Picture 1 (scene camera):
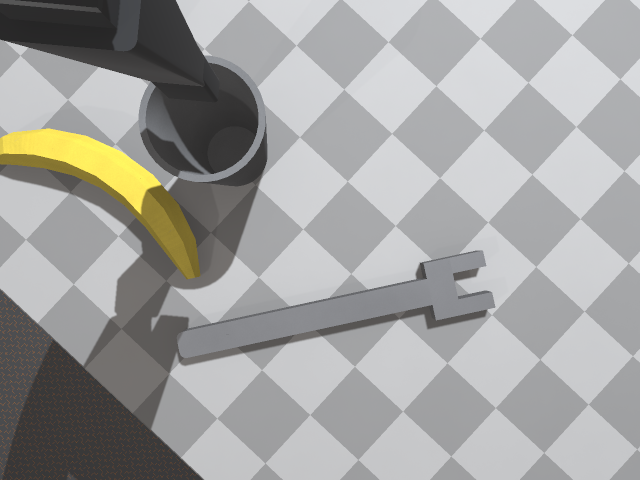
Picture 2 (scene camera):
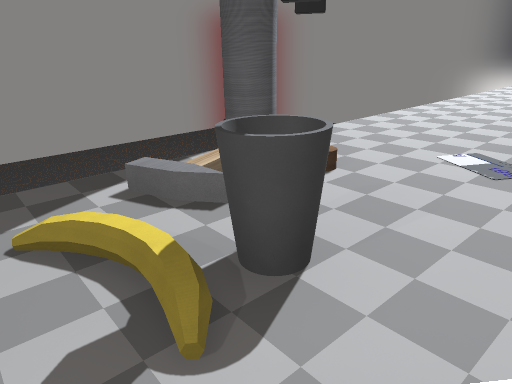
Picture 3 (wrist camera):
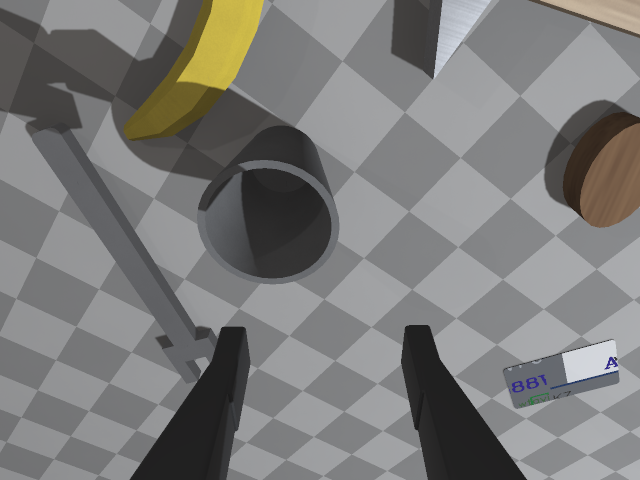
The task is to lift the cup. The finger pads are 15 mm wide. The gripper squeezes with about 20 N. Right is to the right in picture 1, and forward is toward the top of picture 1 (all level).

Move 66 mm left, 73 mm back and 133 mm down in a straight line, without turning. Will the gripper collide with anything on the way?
Yes.
